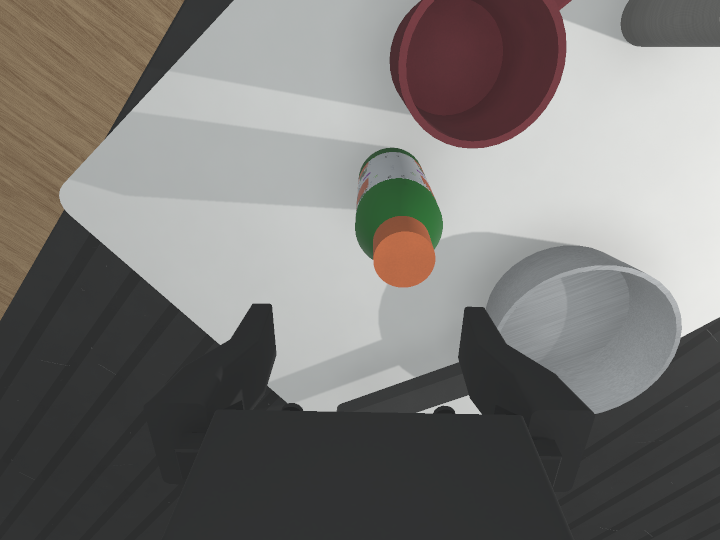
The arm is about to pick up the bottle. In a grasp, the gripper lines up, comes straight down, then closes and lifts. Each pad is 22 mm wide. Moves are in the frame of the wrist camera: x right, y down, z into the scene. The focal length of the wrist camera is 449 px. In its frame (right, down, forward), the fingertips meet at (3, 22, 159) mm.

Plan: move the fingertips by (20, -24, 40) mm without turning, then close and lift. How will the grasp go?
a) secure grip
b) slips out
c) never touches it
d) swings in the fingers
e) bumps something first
c

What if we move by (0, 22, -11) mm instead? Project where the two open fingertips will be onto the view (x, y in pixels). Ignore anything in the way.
(268, 400) and (468, 404)

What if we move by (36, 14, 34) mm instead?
(372, 352) and (526, 355)

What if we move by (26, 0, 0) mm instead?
(348, 330) and (535, 333)

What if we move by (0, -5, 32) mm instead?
(288, 308) and (444, 310)

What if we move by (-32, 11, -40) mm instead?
(125, 392) and (374, 396)

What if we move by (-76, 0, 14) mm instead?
(84, 326) and (255, 328)

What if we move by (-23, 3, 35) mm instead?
(235, 326) and (388, 329)

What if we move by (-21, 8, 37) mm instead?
(243, 337) and (394, 340)
